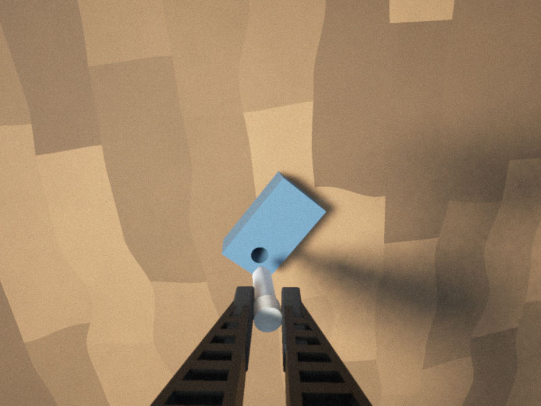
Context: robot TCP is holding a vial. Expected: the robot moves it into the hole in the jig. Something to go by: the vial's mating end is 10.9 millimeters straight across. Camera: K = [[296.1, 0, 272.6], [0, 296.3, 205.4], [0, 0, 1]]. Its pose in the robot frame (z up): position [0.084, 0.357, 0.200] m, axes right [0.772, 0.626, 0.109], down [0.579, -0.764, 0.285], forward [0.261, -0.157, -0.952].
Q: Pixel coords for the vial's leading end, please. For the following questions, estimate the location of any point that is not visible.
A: (260,267)
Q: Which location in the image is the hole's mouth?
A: (259,255)
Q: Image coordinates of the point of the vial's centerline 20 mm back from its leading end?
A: (263,285)
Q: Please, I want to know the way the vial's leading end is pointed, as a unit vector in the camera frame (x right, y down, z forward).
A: [-0.11, -0.28, 0.95]
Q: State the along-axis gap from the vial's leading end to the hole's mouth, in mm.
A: 15 mm
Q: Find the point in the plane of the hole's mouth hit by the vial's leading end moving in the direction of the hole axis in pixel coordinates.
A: (259,256)
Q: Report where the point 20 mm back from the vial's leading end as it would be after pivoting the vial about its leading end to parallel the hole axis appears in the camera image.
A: (263,285)
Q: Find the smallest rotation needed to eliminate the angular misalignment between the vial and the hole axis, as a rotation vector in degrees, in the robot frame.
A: [0, 0, 0]
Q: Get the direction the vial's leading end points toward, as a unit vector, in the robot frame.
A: [0.00, 0.00, -1.00]
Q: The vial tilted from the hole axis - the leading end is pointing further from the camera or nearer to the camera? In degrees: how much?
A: 0°
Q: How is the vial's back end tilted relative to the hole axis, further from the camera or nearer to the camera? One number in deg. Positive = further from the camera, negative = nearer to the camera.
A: 0
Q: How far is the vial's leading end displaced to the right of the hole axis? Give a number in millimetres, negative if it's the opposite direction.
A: 0
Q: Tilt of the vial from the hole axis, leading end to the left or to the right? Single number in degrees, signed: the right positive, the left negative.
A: 0
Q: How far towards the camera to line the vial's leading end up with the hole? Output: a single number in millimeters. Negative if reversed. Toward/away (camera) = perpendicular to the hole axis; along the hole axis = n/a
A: +1
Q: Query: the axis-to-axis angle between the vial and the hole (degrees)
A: 0°
